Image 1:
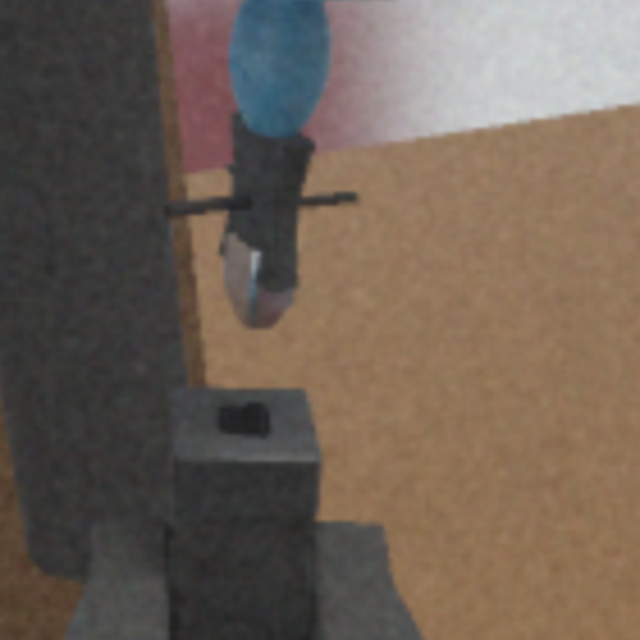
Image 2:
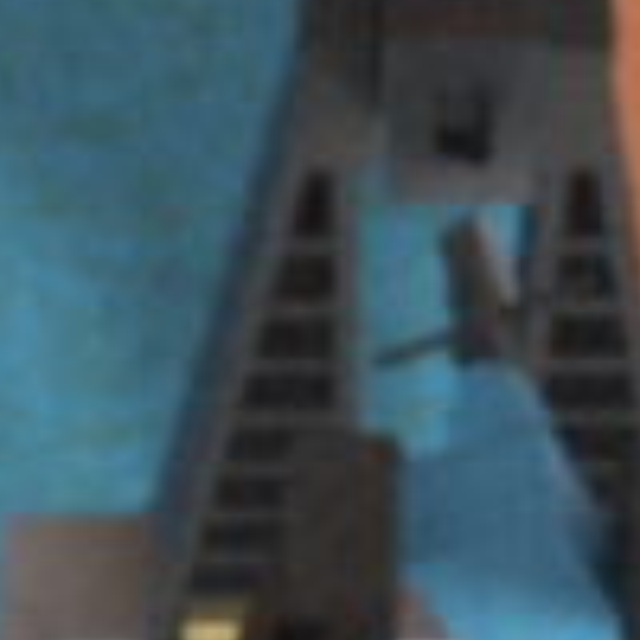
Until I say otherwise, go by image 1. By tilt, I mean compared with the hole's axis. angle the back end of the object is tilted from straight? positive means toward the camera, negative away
+5.3°
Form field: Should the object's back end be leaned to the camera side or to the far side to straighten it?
The back end should be leaned 5.3° to the far side.
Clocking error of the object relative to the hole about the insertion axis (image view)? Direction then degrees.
CCW 25.1 deg
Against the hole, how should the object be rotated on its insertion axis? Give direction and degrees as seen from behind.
Clockwise 25.1°
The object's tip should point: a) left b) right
b
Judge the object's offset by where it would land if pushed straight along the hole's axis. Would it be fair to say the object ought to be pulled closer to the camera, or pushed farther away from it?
pushed
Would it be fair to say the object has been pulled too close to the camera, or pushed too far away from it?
pulled
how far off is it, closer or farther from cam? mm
closer, 2.7 mm
